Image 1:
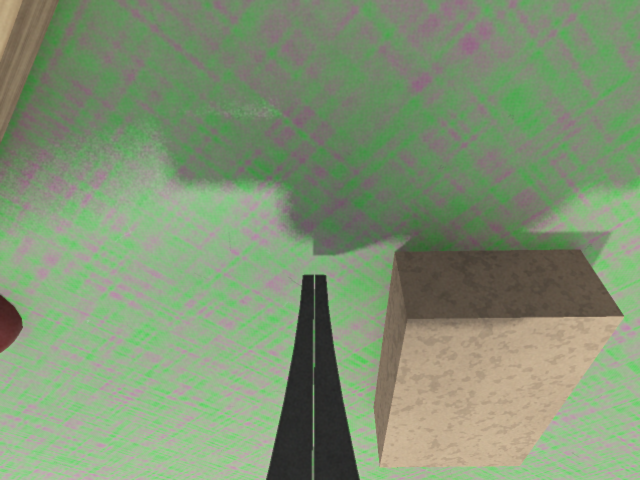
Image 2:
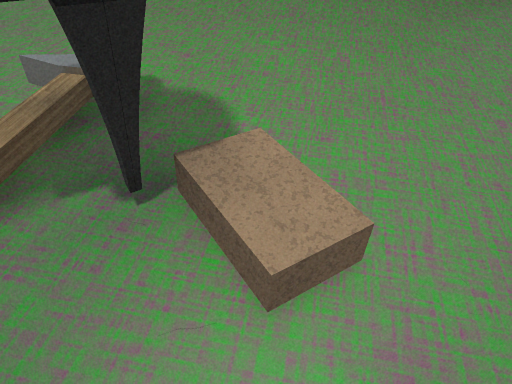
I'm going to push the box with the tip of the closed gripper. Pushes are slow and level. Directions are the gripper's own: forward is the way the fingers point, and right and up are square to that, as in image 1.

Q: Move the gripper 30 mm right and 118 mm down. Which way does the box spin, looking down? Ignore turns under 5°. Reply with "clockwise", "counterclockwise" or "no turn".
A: no turn

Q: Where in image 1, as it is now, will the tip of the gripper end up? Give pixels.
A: [382, 470]

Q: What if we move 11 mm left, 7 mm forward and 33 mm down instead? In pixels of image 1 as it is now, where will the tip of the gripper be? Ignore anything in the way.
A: [278, 335]

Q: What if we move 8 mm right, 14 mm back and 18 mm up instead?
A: [351, 268]

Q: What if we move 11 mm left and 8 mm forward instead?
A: [273, 260]
